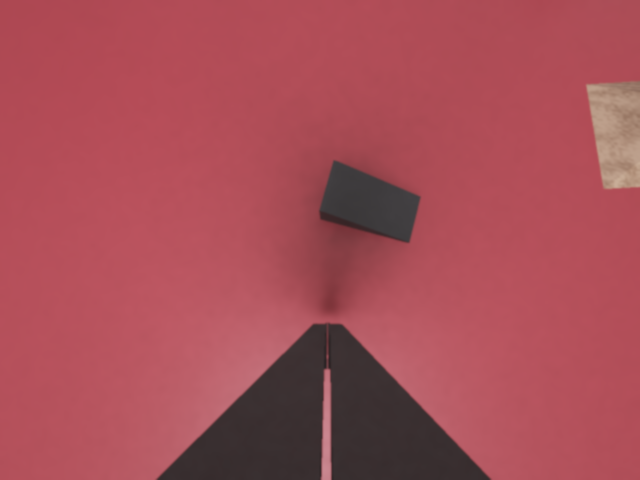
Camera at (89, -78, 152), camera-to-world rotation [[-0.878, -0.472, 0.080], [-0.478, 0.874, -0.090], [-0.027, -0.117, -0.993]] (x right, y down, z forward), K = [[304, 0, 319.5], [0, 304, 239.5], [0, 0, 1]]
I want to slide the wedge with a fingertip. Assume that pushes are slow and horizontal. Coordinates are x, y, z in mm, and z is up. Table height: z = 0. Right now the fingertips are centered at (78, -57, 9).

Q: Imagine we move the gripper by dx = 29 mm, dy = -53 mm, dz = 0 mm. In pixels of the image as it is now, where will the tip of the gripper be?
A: (327, 198)

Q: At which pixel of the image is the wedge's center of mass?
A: (360, 202)

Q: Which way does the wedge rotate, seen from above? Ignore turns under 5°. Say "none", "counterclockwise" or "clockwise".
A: clockwise

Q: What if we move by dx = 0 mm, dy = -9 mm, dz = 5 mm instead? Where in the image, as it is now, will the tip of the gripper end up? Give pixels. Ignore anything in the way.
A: (337, 311)

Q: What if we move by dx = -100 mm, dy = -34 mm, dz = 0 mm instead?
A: (564, 369)
